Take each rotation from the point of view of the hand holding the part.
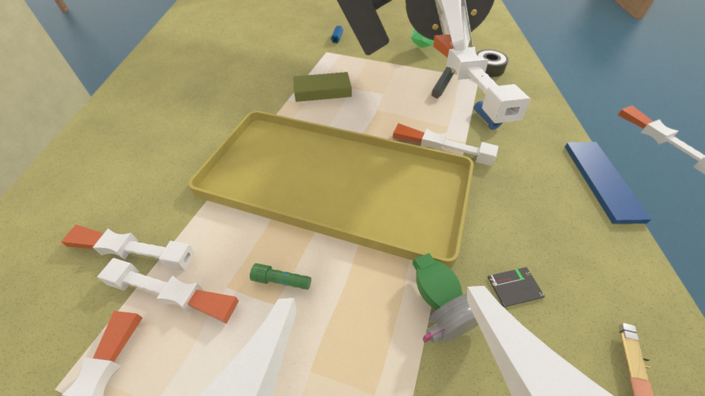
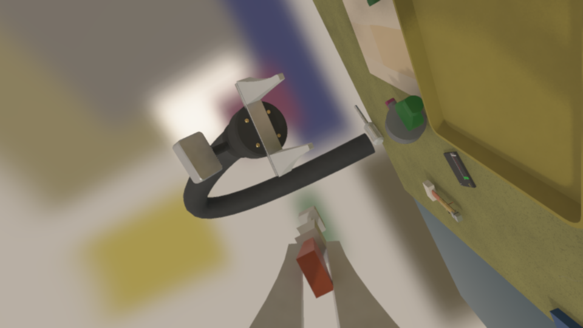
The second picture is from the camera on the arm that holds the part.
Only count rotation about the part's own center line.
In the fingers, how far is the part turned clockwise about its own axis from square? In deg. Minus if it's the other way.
-23
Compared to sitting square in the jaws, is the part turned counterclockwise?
yes
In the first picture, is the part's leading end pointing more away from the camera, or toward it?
toward
